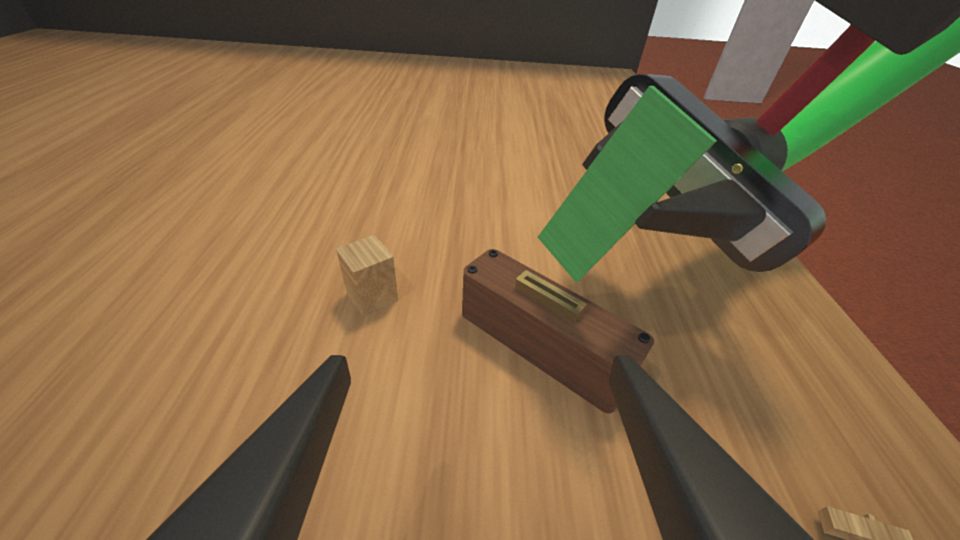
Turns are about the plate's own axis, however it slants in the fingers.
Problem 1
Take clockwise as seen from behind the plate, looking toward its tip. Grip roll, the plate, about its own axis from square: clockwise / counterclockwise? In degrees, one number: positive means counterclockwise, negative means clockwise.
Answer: 3.6
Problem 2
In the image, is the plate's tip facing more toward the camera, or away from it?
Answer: Away
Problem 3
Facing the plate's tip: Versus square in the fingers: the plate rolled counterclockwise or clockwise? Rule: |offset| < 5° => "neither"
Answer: neither
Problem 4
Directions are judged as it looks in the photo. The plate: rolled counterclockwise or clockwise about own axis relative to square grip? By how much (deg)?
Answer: Counterclockwise, 3.6°
